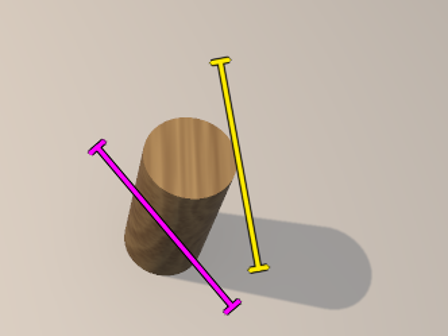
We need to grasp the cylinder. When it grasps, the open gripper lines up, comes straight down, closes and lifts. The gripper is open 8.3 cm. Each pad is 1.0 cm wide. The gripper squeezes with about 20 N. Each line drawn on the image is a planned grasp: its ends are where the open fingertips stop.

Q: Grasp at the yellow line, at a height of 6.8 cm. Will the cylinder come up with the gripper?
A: No.
